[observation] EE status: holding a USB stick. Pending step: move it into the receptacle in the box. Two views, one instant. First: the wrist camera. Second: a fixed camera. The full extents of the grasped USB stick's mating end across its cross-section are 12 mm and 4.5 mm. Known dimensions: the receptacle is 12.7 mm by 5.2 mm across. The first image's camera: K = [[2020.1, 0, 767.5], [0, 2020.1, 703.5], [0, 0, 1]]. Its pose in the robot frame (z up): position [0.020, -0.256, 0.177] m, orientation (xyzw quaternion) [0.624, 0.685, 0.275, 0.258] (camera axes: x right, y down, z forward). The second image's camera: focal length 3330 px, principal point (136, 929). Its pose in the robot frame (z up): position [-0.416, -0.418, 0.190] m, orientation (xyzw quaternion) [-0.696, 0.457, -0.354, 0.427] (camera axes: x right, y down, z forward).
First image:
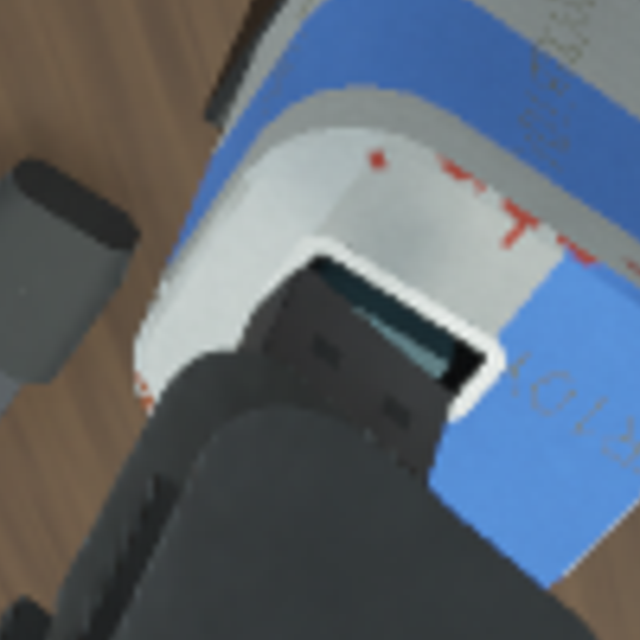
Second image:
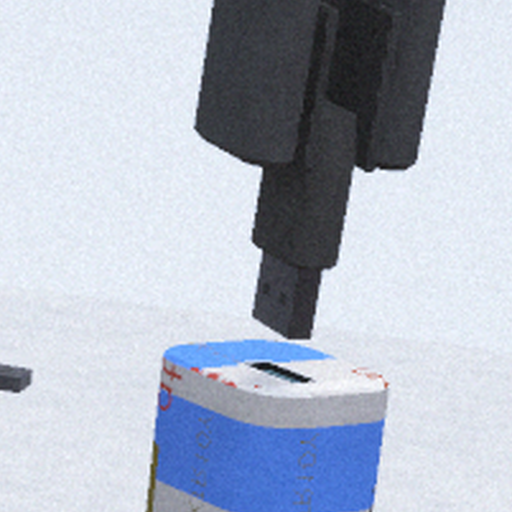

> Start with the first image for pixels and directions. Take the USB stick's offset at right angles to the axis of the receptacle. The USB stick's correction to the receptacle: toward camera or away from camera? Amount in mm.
Away from camera, 3.7 mm.
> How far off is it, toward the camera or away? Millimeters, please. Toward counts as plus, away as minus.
+3.7 mm
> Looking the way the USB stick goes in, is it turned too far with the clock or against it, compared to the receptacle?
With it
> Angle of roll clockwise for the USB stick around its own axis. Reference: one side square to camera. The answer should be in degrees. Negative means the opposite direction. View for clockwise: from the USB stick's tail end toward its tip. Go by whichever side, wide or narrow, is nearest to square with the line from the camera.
22.4
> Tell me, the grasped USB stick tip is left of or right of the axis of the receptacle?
left
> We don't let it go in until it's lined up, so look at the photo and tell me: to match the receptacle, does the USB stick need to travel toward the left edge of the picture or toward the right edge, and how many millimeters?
Toward the right edge, 1.3 mm
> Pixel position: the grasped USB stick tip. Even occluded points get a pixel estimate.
(357, 350)
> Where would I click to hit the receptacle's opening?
(385, 330)
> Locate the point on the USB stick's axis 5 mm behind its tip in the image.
(339, 397)
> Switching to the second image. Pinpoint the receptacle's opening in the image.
(280, 372)
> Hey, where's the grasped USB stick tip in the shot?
(280, 328)
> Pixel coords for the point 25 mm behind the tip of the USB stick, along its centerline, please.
(306, 173)
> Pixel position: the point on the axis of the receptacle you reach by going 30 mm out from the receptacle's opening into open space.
(303, 186)
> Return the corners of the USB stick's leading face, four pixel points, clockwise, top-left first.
(250, 317), (274, 317), (311, 340), (287, 340)
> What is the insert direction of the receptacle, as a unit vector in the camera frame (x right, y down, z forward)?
[-0.10, 0.92, 0.38]
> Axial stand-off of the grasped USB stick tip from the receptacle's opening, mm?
8.0 mm
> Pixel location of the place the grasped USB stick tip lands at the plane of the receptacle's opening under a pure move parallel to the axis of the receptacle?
(275, 377)
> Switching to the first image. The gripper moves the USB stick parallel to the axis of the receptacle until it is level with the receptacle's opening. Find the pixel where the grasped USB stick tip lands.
(377, 277)
